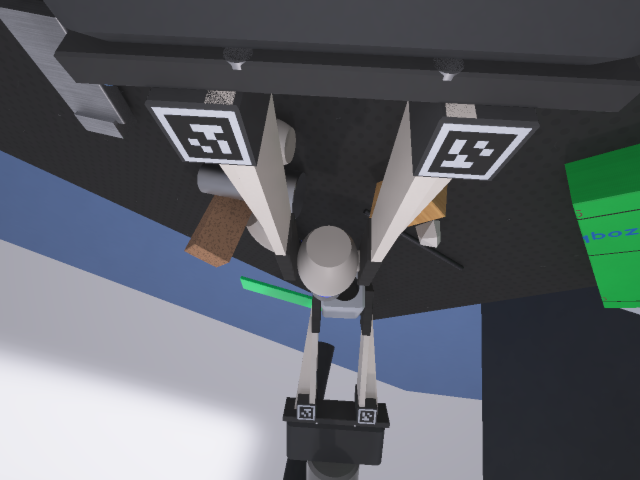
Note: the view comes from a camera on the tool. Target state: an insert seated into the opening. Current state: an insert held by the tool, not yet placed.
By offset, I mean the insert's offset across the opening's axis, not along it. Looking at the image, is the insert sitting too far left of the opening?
Yes
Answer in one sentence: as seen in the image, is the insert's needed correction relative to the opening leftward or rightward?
Its needed correction is rightward.
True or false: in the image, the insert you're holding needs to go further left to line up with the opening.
False
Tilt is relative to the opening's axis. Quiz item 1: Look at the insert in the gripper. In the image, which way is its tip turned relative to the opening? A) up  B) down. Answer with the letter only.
B
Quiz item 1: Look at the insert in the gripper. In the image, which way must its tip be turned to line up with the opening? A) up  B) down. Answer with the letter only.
A
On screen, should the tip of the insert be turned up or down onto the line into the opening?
up
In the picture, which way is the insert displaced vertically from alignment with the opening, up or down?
Down
